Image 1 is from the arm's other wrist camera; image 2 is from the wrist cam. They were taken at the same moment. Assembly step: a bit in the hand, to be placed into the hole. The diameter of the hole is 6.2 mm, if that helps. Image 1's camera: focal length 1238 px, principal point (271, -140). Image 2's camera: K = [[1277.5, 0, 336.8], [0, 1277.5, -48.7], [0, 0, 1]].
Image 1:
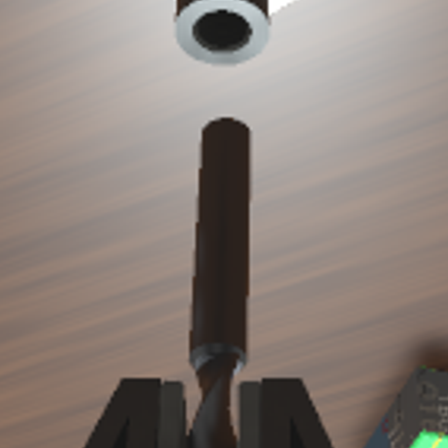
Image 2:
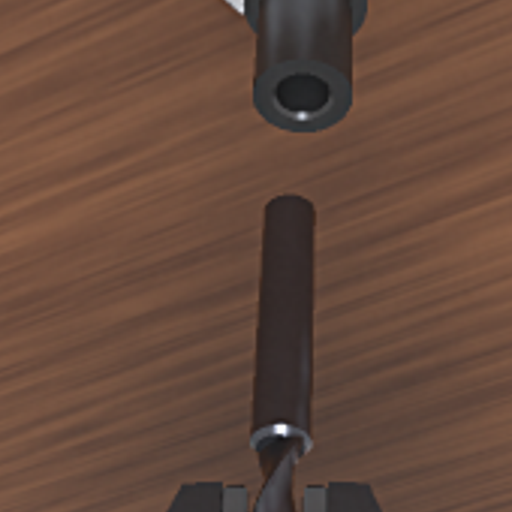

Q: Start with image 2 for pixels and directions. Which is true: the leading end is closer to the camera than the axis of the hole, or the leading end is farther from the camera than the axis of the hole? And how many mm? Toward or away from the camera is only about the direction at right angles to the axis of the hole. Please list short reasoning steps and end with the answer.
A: Image 2: leading end at (289, 208), hole at (302, 96)
Image 1: leading end at (226, 131), hole at (222, 31)
Let g be the gap along the axis, d the offset away from image 2's camera, and s the offset to the right in image 2
s ≈ -1.0 mm
In image 2 it looks 11.6 mm out along the axis: 0.69 g + 0.73 d = 11.6
In image 1 it looks 10.7 mm out along the axis: 0.7 g - 0.71 d + 0.01 s = 10.7
Solving: g = 16.0 mm, d = 0.7 mm
Answer: 0.7 mm farther

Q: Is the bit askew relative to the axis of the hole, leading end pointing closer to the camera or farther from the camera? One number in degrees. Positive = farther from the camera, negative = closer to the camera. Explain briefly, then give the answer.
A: If it were straight, the bit would be seen about 48° from end-on
It's seen about 48° from end-on
Its tail end leans 48 - 48 = 0°
Answer: 0
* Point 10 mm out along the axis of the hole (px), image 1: (219, 94)
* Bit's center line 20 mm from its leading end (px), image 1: (220, 291)
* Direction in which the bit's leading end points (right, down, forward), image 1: [0.00, -0.60, 0.80]
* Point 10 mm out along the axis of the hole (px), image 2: (300, 160)
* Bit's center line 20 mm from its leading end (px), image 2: (283, 373)
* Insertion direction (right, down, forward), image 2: [0.00, -0.60, 0.80]
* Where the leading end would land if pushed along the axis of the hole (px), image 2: (294, 102)
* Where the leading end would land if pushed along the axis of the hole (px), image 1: (230, 26)

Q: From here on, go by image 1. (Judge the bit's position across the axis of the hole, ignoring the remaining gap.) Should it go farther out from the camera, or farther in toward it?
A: Farther out from the camera, 0.9 mm.

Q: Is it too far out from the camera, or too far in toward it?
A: Too far in toward the camera, 0.9 mm.
